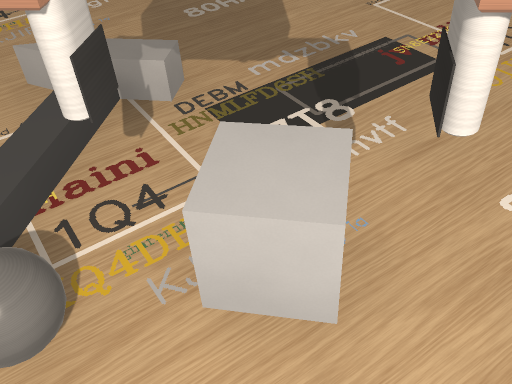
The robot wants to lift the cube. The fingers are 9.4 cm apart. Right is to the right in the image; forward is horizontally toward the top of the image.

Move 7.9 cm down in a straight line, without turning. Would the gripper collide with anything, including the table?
No
